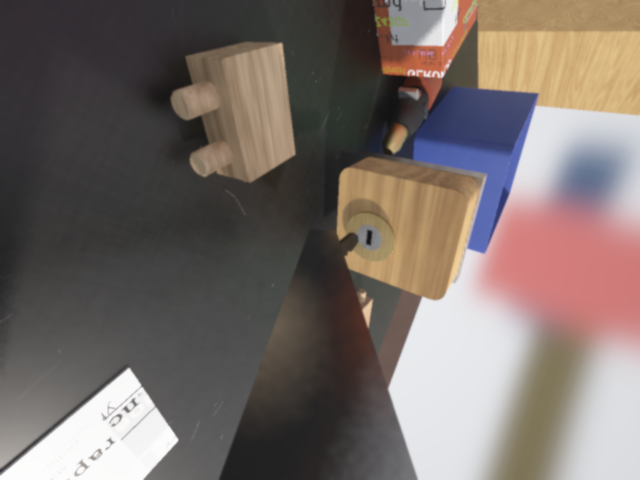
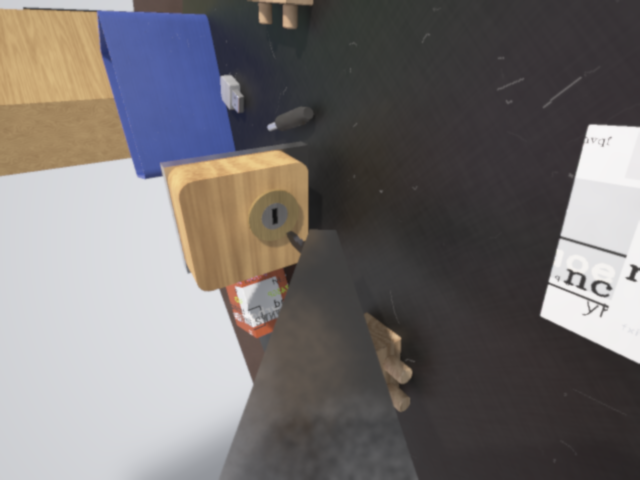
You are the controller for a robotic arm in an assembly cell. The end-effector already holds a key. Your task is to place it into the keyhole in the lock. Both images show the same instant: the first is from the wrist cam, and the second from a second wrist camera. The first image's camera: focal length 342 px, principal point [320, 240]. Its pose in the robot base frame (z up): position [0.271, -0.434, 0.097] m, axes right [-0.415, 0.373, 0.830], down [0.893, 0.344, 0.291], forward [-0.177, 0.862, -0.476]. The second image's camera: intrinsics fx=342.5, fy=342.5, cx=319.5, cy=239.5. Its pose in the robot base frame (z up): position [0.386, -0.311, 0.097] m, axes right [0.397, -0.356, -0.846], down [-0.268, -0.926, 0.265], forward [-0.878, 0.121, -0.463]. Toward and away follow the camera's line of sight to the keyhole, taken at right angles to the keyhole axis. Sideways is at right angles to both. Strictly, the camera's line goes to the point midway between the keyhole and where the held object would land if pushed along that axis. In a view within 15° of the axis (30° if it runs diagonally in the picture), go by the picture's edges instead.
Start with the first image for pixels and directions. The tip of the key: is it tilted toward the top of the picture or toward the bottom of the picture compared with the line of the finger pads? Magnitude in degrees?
down, 2°

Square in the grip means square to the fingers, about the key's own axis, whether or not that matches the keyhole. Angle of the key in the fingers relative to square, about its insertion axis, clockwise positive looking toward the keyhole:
-13°

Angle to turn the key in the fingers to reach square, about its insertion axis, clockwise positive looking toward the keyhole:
+13°

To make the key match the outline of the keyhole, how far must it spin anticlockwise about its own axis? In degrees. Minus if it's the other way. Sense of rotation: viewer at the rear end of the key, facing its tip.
-13

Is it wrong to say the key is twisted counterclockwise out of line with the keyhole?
No

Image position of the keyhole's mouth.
[369, 237]

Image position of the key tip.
[356, 238]

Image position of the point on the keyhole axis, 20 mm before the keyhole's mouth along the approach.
[350, 254]

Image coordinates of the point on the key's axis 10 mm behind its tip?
[346, 246]

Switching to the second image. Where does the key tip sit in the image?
[288, 233]

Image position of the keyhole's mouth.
[274, 216]

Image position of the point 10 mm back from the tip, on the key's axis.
[298, 243]

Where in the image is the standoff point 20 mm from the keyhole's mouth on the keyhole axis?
[293, 233]

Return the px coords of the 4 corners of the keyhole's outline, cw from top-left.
[271, 209], [277, 207], [278, 223], [272, 225]

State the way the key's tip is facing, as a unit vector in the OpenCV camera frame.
[-0.52, -0.47, 0.72]

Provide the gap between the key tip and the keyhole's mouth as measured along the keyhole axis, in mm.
11.9 mm

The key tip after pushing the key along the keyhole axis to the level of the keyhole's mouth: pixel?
[278, 223]

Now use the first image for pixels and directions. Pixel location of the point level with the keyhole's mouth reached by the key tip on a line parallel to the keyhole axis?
[367, 228]
